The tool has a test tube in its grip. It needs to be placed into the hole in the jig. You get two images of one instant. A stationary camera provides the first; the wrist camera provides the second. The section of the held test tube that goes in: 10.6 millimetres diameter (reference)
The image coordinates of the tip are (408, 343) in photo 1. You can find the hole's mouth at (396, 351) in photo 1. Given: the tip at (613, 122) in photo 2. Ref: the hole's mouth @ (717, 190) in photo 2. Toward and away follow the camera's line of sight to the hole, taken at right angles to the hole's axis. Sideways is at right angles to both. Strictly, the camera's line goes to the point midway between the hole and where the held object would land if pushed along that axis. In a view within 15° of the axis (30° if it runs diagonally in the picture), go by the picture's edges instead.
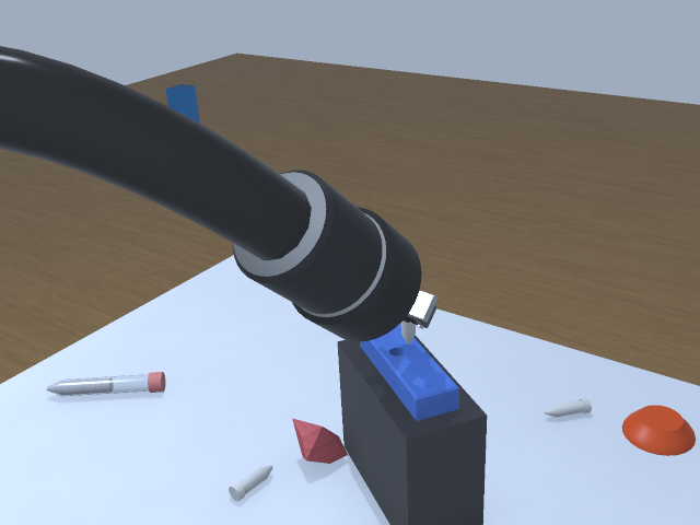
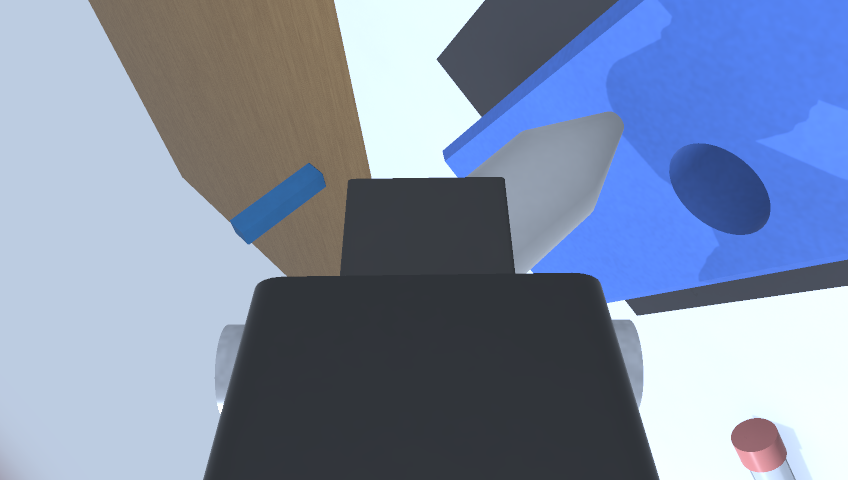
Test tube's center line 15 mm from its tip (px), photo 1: (408, 325)
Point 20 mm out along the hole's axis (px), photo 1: (396, 328)
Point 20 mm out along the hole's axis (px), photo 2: (588, 319)
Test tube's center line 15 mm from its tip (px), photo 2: (515, 207)
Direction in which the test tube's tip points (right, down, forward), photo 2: [0.72, -0.60, 0.36]
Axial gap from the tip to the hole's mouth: 2 mm
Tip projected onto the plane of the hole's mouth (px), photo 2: (623, 113)
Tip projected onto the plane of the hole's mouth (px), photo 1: (408, 345)
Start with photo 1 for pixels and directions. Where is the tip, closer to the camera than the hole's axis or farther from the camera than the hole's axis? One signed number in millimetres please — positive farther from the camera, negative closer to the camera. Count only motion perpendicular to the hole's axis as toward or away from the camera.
8
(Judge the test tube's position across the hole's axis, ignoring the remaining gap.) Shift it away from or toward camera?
Toward
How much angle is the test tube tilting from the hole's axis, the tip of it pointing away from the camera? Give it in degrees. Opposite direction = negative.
0
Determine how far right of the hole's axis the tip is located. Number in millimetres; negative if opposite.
9
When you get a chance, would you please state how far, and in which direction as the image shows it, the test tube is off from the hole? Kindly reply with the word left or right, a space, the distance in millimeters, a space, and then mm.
right 9 mm
